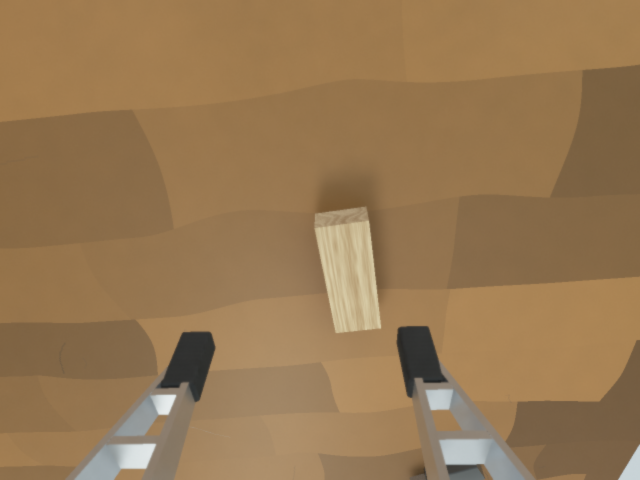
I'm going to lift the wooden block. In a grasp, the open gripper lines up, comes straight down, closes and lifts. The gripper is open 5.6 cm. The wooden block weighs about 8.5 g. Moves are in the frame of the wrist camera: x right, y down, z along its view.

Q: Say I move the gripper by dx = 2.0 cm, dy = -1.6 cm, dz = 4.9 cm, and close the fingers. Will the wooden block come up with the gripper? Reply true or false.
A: true

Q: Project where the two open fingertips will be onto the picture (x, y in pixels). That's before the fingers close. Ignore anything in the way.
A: (290, 273) and (420, 269)

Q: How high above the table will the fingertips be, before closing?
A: 0.7 cm

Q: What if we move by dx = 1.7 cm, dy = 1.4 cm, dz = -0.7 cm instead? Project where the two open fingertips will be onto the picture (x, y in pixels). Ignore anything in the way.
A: (266, 395) and (461, 391)
